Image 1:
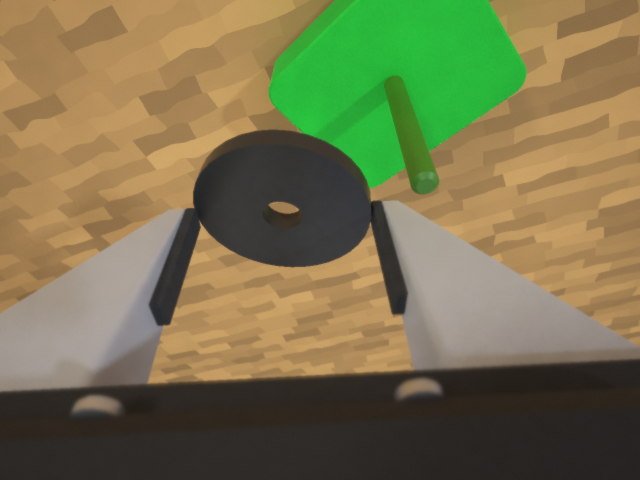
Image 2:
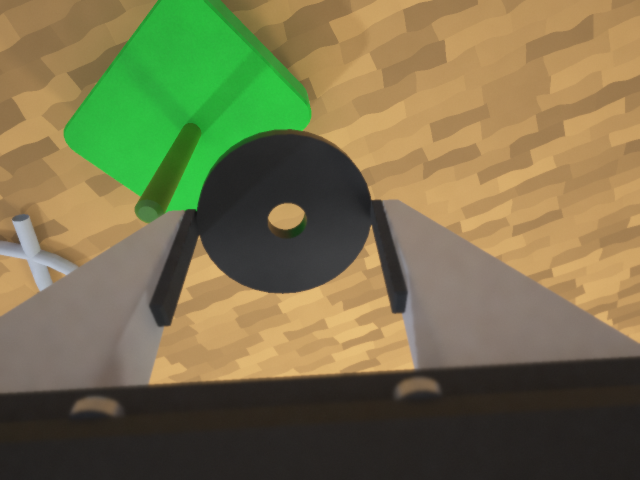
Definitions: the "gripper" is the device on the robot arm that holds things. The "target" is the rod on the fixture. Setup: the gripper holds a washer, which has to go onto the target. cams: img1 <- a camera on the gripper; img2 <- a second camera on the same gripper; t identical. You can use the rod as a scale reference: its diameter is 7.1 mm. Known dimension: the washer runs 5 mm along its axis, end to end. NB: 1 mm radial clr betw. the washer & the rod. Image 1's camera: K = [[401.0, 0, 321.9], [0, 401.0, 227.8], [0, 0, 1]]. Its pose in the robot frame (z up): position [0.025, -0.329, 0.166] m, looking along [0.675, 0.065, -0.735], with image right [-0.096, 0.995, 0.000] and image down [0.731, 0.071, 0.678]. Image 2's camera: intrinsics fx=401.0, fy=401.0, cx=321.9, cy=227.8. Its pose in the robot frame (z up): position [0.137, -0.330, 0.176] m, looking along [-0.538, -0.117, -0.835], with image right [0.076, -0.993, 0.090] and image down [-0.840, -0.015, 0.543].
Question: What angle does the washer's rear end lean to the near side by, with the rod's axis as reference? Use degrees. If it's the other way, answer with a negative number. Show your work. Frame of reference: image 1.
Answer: If it were straight, the washer would be seen about 39° from end-on
It's seen about 46° from end-on
Its rear end leans 46 - 39 = 7° to the far side, so its leading end points to the near side
Final answer: -7

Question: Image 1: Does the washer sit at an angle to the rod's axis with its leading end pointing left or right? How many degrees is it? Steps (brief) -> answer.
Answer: Leading end at [285, 200]
10 mm back along its center line: [279, 232]
If it were straight, that would be at [281, 228]
The difference has a component of 3.4 px left
At about 4.42 px/mm, that's 3.4 / 4.42 = 0.8 mm
Its rear end leans asin(0.8 / 10) = 5° that way, so its leading end points right
Final answer: 5° right

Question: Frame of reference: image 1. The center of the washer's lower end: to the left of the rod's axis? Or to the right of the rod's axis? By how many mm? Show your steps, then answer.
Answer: Leading end at [285, 200], rod at [425, 186]
Gap along the axis ≈ 4.7 mm
Pushed straight on, it lands at [286, 188]
Its miss has a component of 139.1 px left
Scale that way ≈ 4.05 px/mm
Offset = 139.1 / 4.05 = 34.3 mm
Final answer: 34.3 mm left

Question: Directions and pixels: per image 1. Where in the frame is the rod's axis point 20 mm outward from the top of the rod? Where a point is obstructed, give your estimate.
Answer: [443, 243]

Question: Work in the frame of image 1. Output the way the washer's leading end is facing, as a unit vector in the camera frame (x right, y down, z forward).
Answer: [0.06, -0.76, 0.65]

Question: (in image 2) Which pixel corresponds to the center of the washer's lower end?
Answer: [285, 212]

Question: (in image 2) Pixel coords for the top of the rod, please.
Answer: [147, 214]

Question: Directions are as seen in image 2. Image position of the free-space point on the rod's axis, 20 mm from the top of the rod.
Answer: [121, 263]

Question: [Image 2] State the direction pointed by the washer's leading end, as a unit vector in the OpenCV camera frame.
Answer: [-0.15, -0.44, 0.89]

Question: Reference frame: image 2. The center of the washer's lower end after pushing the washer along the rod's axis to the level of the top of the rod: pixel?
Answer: [285, 203]

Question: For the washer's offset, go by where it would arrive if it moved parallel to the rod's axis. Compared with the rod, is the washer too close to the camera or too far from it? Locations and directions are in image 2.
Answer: Too close

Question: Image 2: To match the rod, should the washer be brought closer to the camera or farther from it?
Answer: Farther
